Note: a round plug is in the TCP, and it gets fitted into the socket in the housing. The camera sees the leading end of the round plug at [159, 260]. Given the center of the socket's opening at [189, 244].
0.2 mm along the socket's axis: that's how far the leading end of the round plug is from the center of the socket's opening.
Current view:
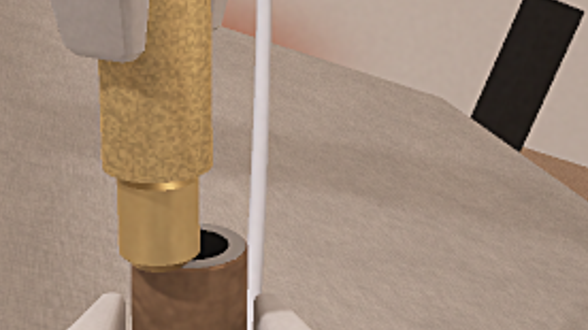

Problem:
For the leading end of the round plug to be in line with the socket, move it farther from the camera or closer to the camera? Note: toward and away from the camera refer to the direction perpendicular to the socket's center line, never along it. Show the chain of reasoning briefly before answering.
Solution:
Tip at [159, 260], socket at [189, 244]
Gap along the axis ≈ 0.2 mm
Pushed straight in, it lands at [159, 261]
Its miss has a component of 17.3 px closer to the camera
Scale that way ≈ 2.9 px/mm
Offset = 17.3 / 2.9 = 6.0 mm
So: farther
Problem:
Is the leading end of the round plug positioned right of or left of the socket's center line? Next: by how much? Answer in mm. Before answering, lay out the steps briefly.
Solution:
Tip at [159, 260], socket at [189, 244]
Gap along the axis ≈ 0.2 mm
Pushed straight in, it lands at [159, 261]
Its miss has a component of 29.6 px left
Scale that way ≈ 7.07 px/mm
Offset = 29.6 / 7.07 = 4.2 mm
So: 4.2 mm left
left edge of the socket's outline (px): [149, 244]
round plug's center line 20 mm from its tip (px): [156, 121]
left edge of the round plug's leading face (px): [131, 260]
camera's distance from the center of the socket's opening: 14.8 cm
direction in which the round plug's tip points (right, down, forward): [0.01, 0.97, 0.25]
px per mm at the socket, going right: 6.9
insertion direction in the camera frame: [0.00, 0.97, 0.26]
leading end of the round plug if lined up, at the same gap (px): [189, 242]
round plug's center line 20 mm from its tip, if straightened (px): [158, 122]
